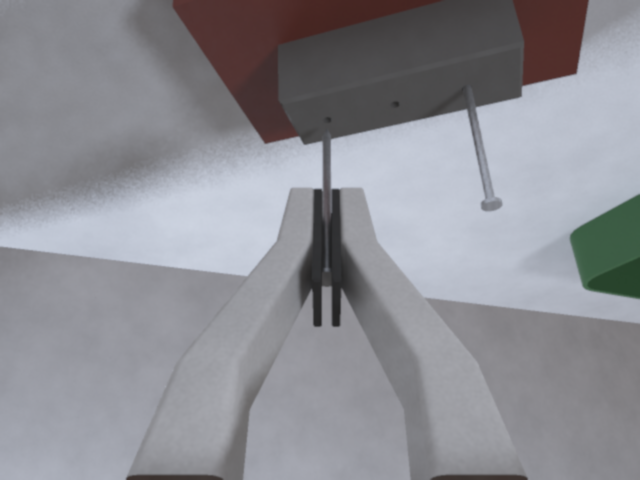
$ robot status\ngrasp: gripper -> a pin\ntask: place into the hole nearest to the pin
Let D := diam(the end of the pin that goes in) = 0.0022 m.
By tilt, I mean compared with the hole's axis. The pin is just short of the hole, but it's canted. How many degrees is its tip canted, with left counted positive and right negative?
-2°

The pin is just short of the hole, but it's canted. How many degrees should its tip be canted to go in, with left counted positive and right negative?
+2°

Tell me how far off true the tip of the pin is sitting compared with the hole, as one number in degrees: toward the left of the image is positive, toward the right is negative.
-2°

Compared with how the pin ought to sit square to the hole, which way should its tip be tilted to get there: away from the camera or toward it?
Toward it

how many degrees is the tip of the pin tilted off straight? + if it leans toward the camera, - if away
-18°

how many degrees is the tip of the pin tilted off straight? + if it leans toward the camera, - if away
-18°
